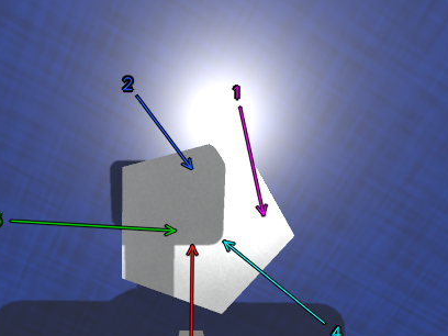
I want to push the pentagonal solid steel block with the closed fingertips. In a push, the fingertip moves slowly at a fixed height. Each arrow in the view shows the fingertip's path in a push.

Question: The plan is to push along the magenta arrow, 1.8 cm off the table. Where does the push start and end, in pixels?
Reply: From (240, 107) to (263, 214)

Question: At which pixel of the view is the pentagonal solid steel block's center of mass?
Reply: (198, 218)

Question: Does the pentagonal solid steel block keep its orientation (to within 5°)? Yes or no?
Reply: No
